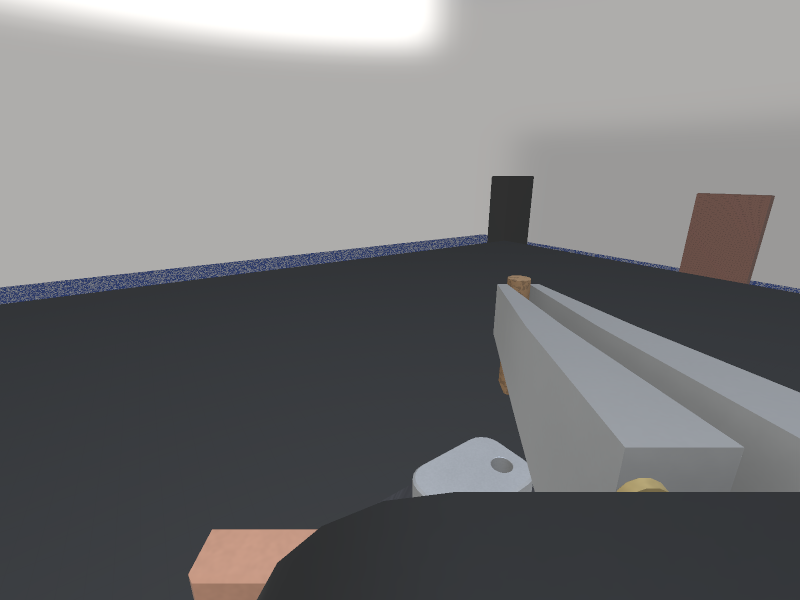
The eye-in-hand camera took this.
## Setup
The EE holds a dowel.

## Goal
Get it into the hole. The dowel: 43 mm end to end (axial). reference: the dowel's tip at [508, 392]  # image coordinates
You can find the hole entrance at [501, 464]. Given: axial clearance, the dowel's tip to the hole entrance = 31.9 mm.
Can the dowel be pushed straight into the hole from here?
Yes. It's lined up and straight, so guide it straight in.
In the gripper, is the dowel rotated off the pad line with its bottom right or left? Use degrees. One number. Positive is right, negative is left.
0
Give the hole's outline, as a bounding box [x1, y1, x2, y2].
[490, 457, 513, 472]
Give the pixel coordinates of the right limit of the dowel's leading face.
[513, 393]
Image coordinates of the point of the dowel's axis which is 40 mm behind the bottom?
[518, 285]
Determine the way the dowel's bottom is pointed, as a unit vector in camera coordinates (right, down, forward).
[0.00, 0.95, 0.31]
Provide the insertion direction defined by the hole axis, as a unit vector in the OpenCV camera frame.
[0.00, 0.95, 0.31]
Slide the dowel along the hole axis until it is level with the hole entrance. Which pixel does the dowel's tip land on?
[501, 464]
